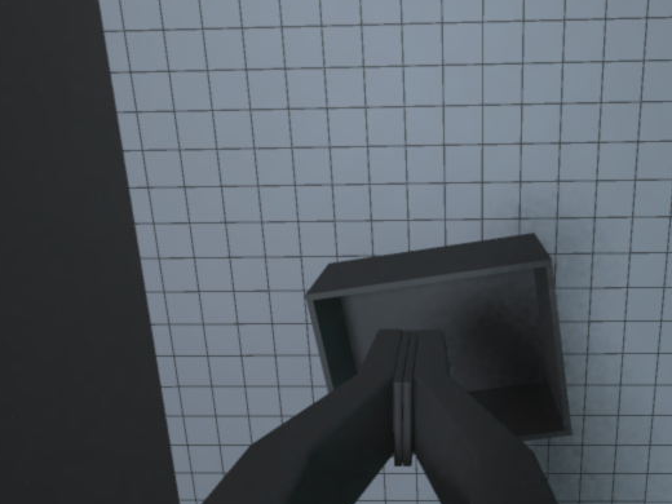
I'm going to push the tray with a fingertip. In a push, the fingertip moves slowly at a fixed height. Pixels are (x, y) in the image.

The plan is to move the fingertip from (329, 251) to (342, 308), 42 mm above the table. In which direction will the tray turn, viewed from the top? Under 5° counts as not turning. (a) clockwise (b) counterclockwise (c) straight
b
